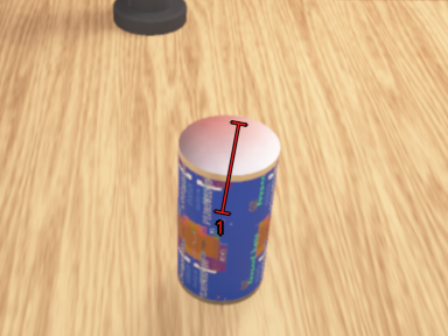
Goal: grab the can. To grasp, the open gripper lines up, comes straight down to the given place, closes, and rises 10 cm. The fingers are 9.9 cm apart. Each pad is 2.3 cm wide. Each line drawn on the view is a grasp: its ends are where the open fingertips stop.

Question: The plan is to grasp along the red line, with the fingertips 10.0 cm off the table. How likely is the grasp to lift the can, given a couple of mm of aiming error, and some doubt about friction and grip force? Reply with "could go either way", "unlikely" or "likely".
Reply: likely
